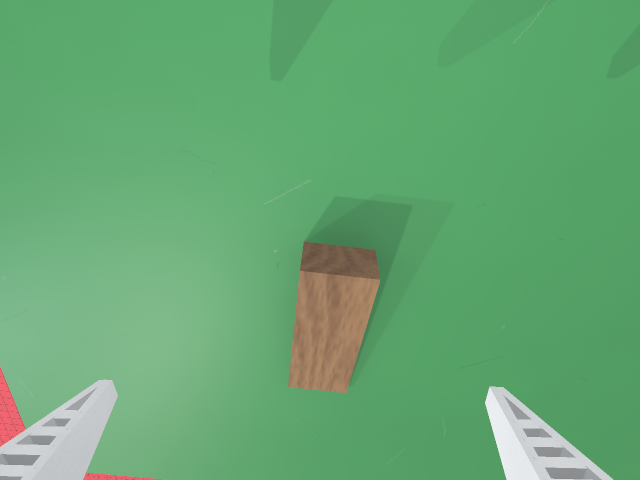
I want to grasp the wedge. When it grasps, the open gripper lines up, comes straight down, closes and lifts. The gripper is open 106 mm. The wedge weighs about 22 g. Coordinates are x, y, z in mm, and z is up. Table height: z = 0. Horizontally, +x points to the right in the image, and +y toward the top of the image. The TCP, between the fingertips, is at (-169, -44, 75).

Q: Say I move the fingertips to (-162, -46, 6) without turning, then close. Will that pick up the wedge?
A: Yes.

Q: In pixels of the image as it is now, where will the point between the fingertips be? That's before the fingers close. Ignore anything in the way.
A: (327, 263)
